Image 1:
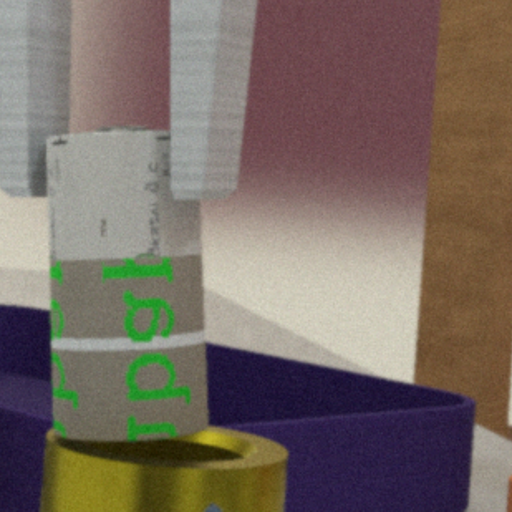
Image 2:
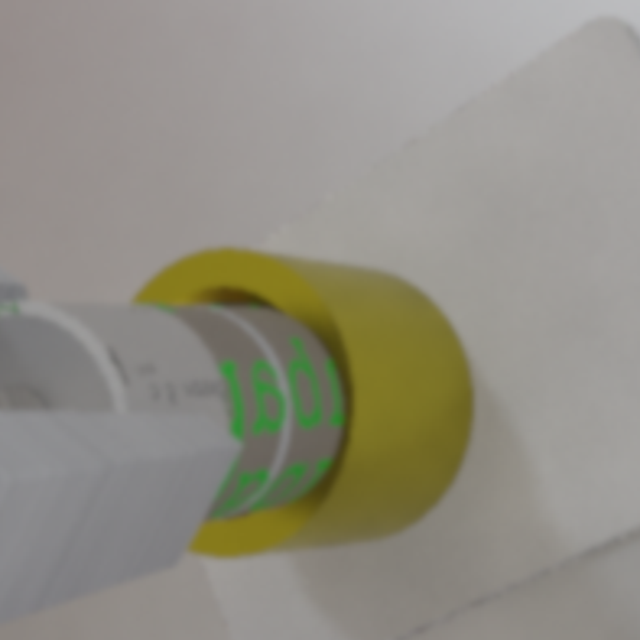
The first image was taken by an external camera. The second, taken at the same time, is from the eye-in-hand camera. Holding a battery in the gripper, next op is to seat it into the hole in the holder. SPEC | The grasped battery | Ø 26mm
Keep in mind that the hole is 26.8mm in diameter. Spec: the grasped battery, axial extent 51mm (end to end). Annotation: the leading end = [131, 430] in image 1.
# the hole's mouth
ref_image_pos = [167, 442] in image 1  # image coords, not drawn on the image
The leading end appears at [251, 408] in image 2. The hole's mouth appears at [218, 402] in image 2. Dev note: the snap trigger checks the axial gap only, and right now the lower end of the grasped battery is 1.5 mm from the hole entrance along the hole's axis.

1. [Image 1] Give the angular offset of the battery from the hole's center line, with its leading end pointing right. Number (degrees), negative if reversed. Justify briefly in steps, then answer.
Leading end at [131, 430]
50 mm back along its center line: [122, 135]
If it were straight, that would be at [155, 135]
The difference has a component of 32.9 px left
At about 5.87 px/mm, that's 32.9 / 5.87 = 5.6 mm
Its rear end leans asin(5.6 / 50) = 6° that way, so its leading end points right
So: 6

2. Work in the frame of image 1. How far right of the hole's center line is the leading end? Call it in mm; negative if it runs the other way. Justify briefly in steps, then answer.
Leading end at [131, 430], hole at [167, 442]
Gap along the axis ≈ 1.5 mm
Pushed straight in, it lands at [130, 439]
Its miss has a component of 36.9 px left
Scale that way ≈ 5.93 px/mm
Offset = 36.9 / 5.93 = 6.2 mm
So: -6.2

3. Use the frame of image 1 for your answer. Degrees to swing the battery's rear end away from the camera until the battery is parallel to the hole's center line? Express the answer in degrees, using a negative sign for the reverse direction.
-2
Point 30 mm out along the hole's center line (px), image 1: [181, 264]
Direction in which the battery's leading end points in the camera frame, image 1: [0.03, 1.00, -0.07]
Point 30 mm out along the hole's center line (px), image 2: [69, 400]
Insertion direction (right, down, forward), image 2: [0.62, 0.01, 0.79]
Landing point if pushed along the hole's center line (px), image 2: [257, 408]

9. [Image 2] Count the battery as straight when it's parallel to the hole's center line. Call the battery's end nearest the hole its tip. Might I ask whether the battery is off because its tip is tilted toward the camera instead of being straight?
No

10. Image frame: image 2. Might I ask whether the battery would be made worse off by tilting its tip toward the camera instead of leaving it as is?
No
